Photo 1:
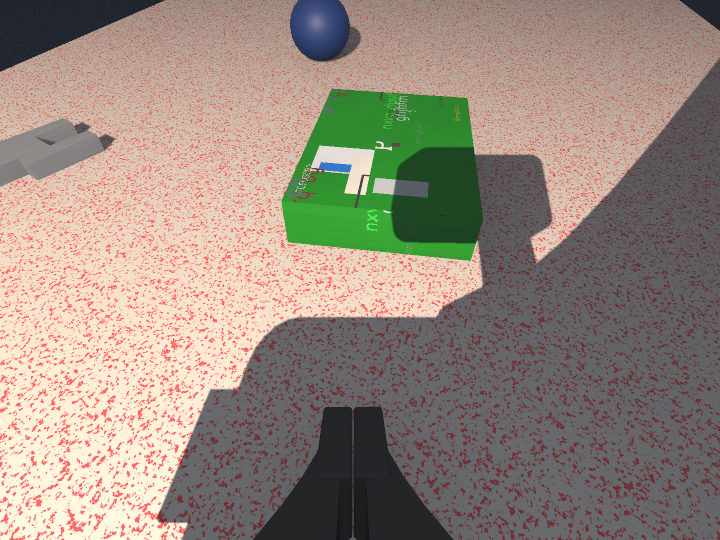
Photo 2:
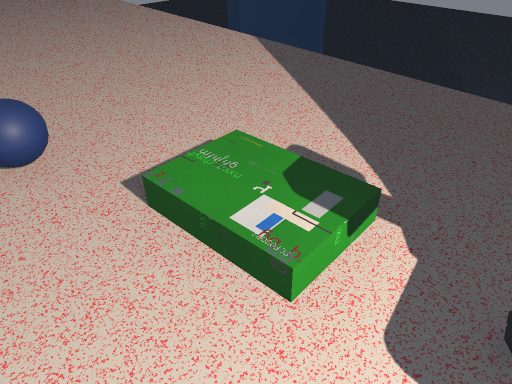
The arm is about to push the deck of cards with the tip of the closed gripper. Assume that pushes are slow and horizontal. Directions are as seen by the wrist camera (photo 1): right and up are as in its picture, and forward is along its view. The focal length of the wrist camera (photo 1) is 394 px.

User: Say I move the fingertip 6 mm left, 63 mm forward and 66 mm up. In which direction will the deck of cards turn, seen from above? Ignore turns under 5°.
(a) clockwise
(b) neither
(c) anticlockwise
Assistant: a

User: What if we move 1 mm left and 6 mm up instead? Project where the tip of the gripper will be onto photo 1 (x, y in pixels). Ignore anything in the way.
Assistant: (348, 408)
